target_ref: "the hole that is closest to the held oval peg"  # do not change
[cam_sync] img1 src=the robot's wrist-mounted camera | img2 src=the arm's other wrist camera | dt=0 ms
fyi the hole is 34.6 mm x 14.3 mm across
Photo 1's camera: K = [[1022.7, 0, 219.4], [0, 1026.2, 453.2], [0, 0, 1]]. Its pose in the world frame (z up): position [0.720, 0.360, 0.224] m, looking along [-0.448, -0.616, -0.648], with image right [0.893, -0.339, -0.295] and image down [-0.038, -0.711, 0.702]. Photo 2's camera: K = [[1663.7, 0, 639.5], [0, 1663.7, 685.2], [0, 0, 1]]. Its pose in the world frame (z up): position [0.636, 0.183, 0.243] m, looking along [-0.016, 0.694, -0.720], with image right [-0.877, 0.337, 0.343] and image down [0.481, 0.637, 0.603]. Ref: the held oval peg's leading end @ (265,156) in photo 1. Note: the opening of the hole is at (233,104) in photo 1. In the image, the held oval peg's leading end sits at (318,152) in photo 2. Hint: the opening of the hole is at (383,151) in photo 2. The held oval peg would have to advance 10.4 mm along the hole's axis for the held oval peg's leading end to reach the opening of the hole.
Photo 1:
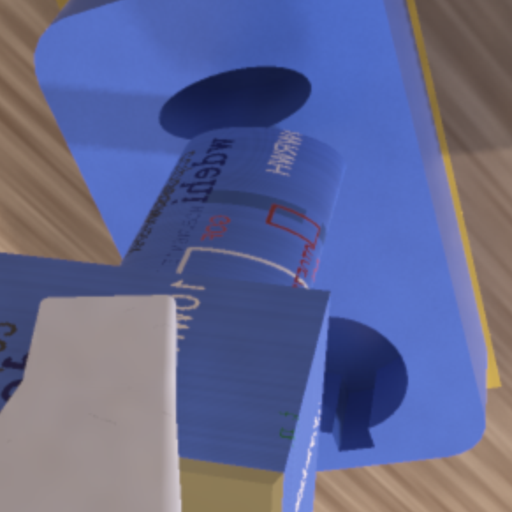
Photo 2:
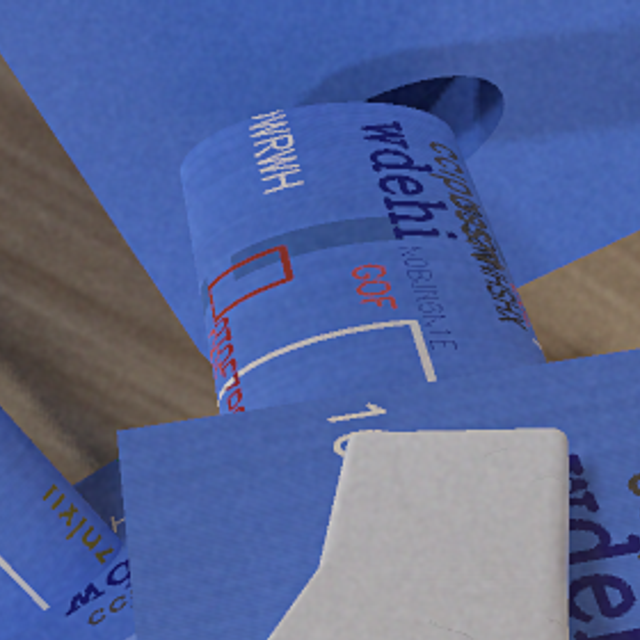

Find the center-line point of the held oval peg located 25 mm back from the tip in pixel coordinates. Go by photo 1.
(241,214)
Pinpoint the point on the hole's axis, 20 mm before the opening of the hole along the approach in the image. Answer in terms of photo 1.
(213,151)
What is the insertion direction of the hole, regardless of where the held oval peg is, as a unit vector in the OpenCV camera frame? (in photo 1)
[0.20, -0.69, 0.69]
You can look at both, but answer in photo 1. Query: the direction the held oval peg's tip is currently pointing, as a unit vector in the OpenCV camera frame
[0.22, -0.65, 0.73]
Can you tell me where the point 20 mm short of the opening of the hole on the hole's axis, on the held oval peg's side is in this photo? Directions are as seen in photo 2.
(405,219)
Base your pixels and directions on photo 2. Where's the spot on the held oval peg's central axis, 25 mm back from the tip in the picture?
(348,256)
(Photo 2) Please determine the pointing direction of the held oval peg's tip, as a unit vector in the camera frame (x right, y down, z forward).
[-0.27, -0.69, 0.67]
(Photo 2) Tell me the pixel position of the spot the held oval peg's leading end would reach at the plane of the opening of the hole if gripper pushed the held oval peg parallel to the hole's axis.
(310,118)
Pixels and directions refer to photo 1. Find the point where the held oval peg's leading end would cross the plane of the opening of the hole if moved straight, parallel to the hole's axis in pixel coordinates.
(273,132)
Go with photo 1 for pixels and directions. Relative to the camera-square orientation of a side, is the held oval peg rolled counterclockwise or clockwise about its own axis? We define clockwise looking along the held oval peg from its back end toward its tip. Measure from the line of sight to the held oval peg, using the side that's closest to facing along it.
Counterclockwise
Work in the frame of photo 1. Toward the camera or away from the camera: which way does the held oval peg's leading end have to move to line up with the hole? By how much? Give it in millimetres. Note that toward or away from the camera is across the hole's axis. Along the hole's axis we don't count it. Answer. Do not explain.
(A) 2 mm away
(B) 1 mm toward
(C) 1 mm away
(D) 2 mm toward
D
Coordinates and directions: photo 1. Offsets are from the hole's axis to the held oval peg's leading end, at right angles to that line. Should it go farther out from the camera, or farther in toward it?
Farther in toward the camera, 2 mm.
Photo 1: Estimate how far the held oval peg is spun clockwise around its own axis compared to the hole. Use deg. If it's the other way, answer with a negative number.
19
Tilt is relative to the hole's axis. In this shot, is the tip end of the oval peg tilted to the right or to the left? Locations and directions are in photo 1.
It's tilted to the right.
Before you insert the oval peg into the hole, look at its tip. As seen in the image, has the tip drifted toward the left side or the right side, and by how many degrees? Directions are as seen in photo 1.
The right side, 2 degrees
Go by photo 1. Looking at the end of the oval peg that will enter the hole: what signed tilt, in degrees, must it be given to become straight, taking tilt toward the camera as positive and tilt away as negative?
3°
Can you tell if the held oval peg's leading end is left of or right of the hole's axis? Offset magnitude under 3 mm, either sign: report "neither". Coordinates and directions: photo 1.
Right
